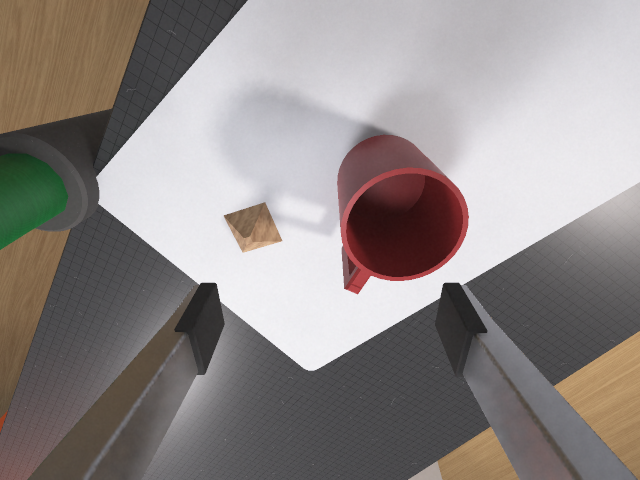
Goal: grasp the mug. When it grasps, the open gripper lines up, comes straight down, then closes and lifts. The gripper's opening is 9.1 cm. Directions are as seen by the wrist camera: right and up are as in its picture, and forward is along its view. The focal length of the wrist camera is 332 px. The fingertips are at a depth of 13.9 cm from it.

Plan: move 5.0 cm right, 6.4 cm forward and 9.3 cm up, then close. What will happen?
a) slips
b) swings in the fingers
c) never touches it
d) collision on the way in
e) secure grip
c
